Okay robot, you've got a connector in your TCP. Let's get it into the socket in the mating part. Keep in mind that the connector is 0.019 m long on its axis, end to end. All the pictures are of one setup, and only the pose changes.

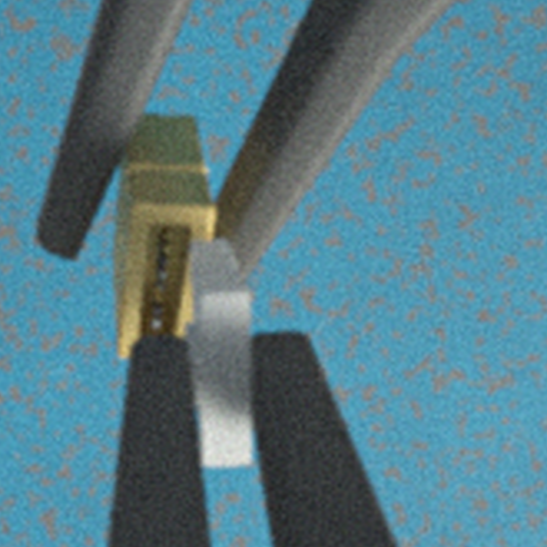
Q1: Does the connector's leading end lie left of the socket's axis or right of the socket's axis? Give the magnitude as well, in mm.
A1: Right, 5 mm
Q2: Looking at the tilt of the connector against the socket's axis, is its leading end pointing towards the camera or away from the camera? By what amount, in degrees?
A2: Away, 15°
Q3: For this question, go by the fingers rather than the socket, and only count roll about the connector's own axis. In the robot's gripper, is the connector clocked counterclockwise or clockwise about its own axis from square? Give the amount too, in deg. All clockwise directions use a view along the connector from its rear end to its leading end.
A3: 0°
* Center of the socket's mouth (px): (163, 288)
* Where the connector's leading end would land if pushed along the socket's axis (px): (207, 293)

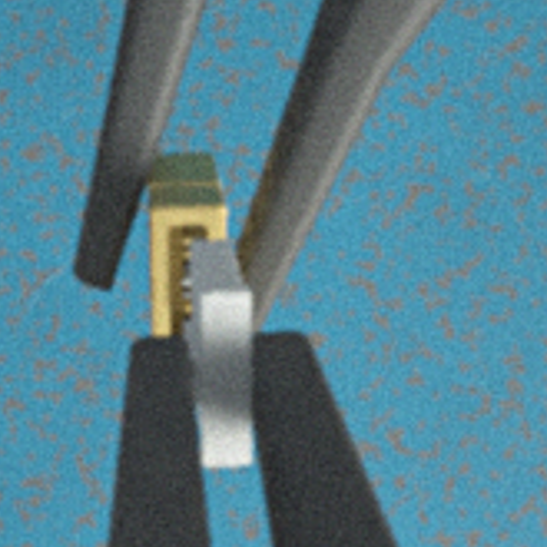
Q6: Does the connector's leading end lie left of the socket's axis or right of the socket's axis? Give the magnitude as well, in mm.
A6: Right, 3 mm
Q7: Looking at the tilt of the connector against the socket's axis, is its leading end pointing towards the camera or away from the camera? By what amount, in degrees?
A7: Away, 2°
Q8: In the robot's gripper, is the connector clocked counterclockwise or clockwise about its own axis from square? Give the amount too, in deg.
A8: 0°
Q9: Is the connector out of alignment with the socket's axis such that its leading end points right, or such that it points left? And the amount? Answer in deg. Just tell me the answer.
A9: Left, 2°
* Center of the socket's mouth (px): (187, 293)
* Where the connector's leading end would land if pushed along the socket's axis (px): (205, 275)

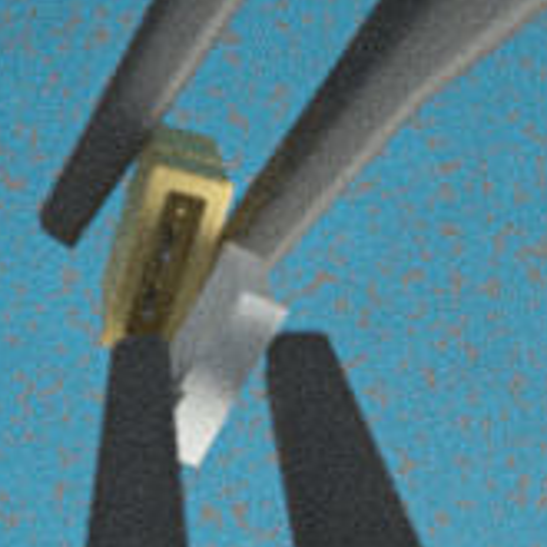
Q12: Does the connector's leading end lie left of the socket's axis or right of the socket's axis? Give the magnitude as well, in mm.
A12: Right, 4 mm
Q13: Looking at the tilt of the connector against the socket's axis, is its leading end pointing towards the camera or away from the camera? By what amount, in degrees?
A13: Away, 1°
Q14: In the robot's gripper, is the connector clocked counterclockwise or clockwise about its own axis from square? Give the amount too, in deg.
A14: Clockwise, 28°
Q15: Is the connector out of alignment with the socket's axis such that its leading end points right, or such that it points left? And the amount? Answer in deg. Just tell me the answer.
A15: Right, 1°
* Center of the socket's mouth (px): (164, 268)
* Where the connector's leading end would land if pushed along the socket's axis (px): (208, 313)

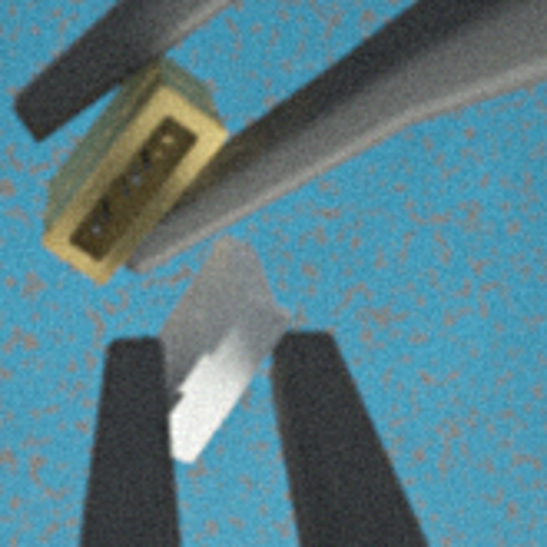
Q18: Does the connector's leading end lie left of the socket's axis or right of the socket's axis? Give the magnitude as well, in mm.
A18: Right, 5 mm
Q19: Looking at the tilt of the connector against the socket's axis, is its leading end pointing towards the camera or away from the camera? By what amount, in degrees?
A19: Towards, 4°
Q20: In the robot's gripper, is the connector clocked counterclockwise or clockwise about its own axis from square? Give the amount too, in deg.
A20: Clockwise, 31°
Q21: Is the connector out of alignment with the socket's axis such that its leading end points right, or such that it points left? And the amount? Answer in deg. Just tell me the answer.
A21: Left, 1°
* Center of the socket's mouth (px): (131, 190)
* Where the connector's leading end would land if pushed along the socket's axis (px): (196, 297)

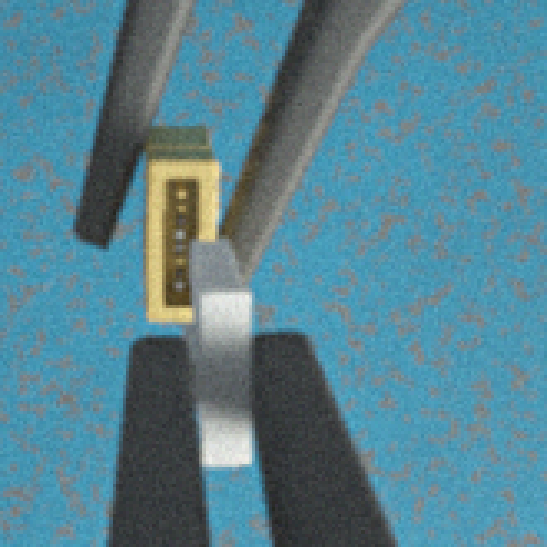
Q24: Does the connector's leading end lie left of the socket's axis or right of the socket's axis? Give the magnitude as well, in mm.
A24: Right, 2 mm
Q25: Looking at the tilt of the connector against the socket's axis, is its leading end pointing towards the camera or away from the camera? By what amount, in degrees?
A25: Towards, 1°
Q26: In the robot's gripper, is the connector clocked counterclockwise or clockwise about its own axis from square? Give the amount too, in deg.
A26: 0°
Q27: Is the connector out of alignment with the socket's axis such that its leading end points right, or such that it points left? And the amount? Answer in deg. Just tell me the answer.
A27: Left, 1°
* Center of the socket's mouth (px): (180, 244)
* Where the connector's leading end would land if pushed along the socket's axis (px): (197, 246)
